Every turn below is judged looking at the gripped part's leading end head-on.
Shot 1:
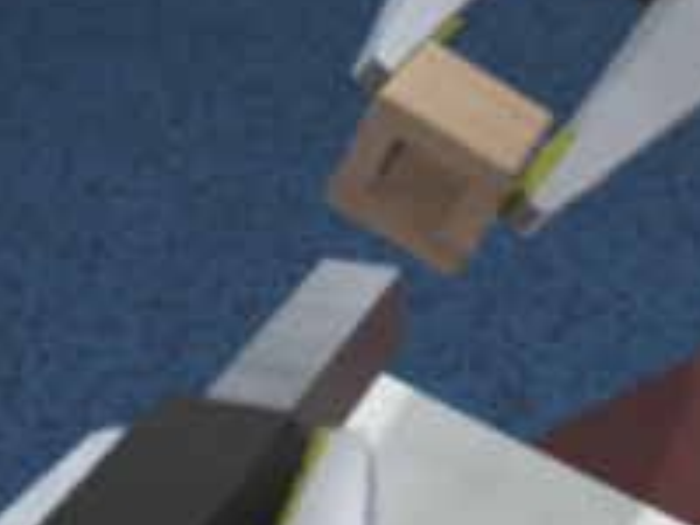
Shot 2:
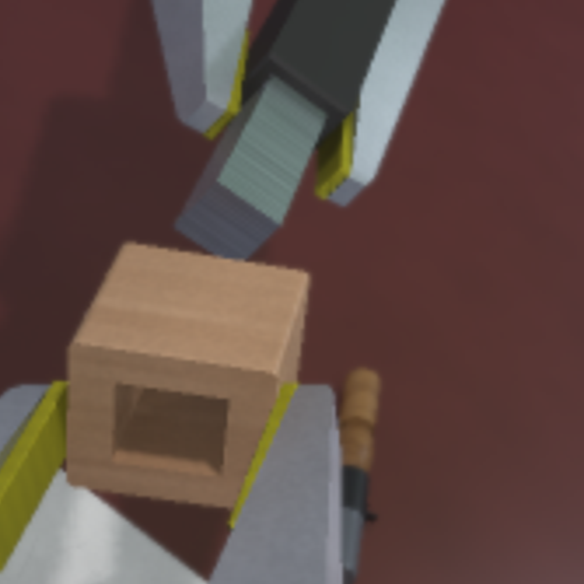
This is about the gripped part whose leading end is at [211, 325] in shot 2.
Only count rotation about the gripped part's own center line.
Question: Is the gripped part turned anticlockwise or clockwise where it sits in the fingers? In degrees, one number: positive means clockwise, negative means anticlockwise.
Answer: -13
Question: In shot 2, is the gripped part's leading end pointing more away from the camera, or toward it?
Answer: Away
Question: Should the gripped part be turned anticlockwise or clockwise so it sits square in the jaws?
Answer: Clockwise
